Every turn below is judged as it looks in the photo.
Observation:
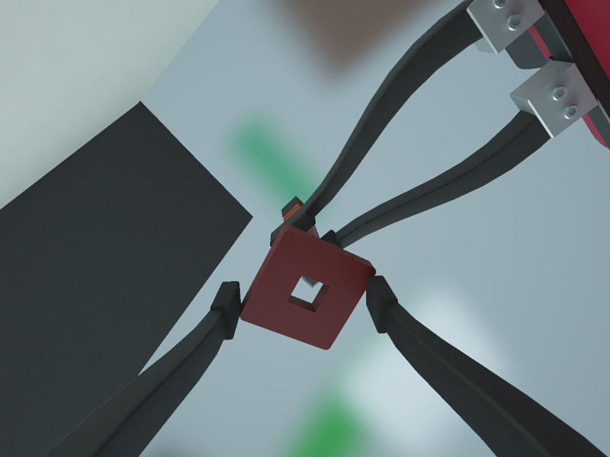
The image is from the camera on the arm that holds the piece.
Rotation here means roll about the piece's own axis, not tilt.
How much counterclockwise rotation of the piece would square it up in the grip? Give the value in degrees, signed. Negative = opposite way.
30
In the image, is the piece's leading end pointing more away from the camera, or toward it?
Away
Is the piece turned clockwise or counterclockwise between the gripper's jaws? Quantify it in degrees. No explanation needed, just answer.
Clockwise, 30°
